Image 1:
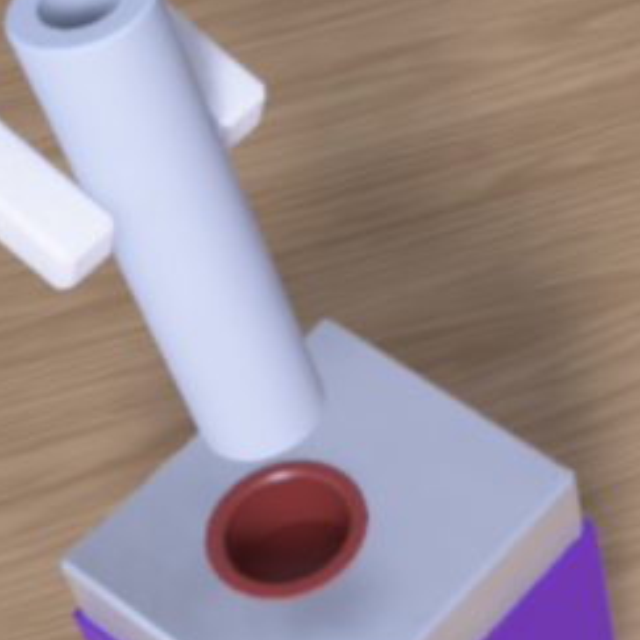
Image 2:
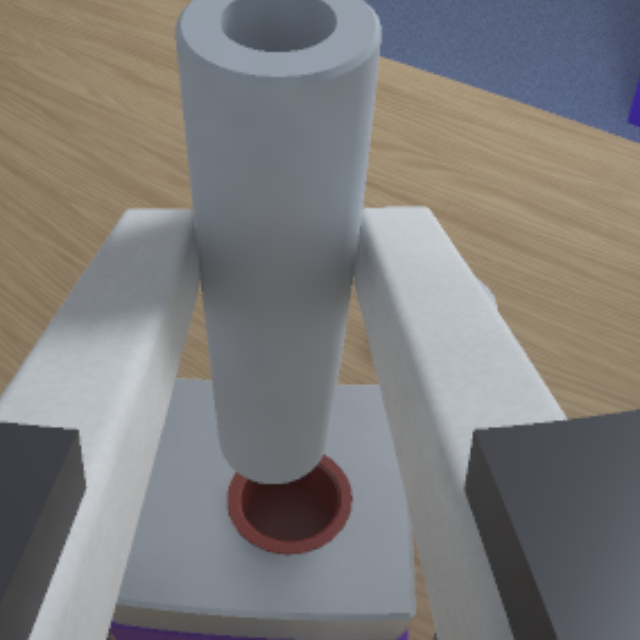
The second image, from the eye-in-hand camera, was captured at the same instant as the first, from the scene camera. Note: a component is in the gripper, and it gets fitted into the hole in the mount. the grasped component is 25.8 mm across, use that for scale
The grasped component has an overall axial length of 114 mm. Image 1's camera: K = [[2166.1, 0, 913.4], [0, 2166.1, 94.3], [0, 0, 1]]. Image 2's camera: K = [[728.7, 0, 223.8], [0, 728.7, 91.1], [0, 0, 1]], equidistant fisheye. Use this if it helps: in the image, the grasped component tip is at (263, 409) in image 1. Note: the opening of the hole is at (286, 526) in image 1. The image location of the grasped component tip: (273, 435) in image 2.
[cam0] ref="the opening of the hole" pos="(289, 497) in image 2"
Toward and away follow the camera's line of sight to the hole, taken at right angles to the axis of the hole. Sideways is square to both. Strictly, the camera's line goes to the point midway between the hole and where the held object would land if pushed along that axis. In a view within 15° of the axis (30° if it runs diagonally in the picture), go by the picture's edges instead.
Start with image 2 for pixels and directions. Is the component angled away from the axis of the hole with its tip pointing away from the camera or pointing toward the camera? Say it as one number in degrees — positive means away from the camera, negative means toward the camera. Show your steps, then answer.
If it were straight, the component would be seen about 31° from end-on
It's seen about 26° from end-on
Its rear end leans 31 - 26 = 5° toward the camera, so its tip points away from the camera
Final answer: 5

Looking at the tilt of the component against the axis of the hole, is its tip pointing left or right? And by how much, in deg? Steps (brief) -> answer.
Tip at (273, 435)
50 mm back along its center line: (276, 318)
If it were straight, that would be at (273, 298)
The difference has a component of 2.9 px right
At about 5.4 px/mm, that's 2.9 / 5.4 = 0.5 mm
Its rear end leans asin(0.5 / 50) = 1° that way, so its tip points left
Final answer: left, 1°

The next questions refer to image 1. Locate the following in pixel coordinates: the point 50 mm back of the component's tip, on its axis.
(190, 249)

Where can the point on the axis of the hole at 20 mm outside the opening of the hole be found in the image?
(268, 475)

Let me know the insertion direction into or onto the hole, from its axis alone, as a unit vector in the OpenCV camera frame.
[-0.02, 0.69, 0.73]

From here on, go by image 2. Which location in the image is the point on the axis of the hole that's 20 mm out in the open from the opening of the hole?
(291, 464)

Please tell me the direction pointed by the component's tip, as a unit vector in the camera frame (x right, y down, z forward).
[0.04, 0.79, 0.61]

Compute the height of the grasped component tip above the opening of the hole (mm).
37.1 mm

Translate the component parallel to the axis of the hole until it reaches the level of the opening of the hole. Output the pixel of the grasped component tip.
(272, 501)

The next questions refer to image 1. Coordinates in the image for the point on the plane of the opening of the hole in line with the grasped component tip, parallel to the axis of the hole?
(296, 508)
